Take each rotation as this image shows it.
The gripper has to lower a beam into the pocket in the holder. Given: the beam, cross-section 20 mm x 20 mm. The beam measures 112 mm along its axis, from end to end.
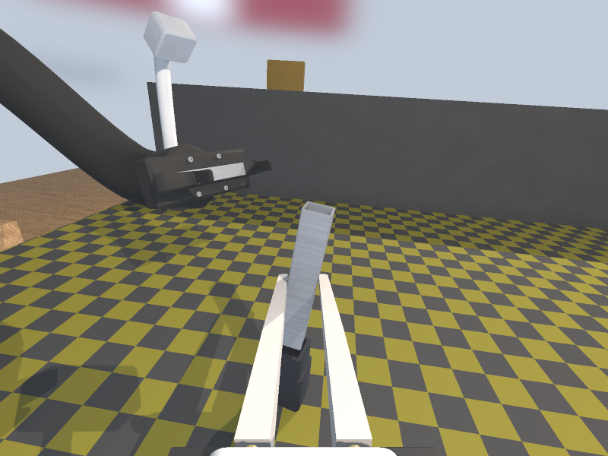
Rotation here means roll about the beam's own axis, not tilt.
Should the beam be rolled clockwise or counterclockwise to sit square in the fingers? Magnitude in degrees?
Counterclockwise, 13°

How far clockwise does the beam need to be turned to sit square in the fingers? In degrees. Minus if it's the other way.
-13
